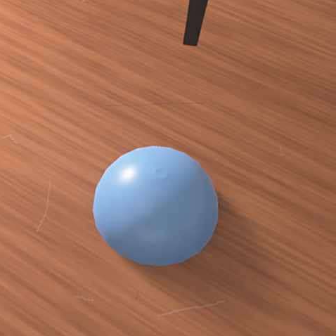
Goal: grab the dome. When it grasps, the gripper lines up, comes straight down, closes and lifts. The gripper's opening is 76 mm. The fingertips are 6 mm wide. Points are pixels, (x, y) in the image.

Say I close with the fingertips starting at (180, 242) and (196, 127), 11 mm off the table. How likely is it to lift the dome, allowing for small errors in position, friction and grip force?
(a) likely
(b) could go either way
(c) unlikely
c
